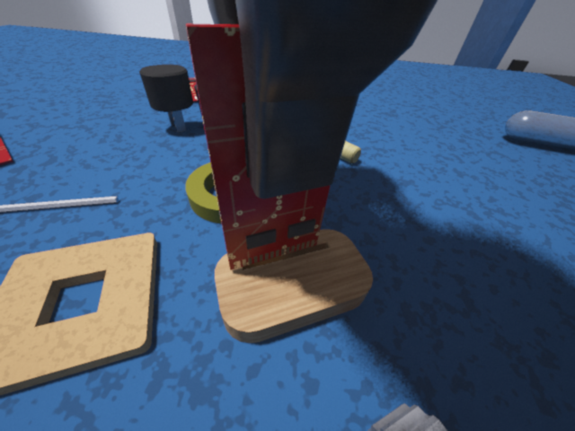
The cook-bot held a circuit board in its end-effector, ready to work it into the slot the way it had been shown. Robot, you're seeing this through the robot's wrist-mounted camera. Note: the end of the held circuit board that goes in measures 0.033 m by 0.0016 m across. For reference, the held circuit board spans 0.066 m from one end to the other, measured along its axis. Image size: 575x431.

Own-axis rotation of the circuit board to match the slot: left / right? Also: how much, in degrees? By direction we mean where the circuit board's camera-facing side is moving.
left, 3°

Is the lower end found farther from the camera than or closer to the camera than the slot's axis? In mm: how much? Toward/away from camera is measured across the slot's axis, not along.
closer, 2.1 mm

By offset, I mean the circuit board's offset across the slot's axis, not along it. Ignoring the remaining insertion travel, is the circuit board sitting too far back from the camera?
No.

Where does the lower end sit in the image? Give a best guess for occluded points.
(275, 255)

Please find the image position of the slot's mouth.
(287, 254)

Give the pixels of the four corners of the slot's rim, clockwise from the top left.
(241, 263), (326, 241), (329, 247), (242, 269)

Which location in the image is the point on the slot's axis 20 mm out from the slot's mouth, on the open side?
(291, 216)

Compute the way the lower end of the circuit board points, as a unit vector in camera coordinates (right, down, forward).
[-0.06, 0.72, 0.69]

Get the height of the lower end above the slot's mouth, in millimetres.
1.8 mm

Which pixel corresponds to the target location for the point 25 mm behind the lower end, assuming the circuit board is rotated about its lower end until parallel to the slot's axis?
(277, 204)

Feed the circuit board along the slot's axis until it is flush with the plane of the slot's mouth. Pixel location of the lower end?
(275, 258)

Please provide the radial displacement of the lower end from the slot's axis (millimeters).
4.9 mm
